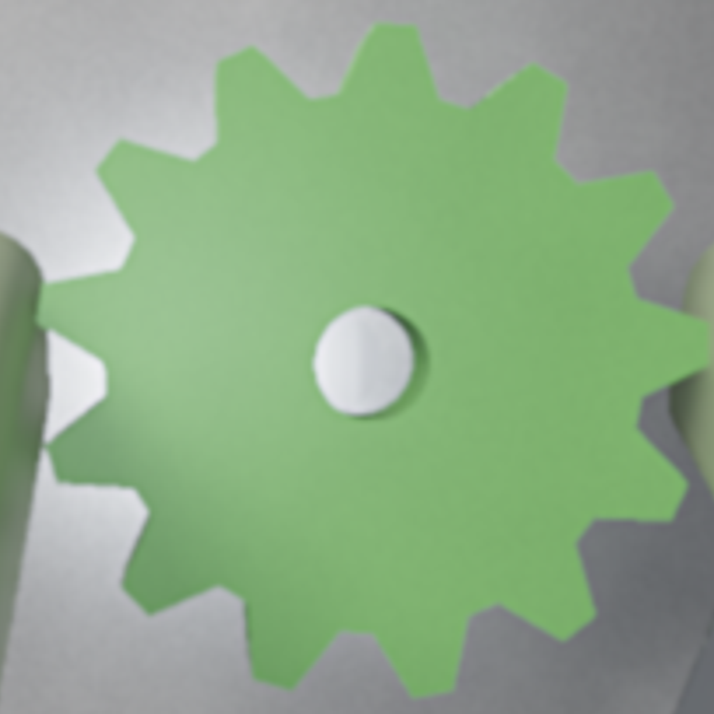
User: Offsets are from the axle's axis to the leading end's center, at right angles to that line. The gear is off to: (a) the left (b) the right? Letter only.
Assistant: b

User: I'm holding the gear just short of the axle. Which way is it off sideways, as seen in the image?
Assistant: Right.
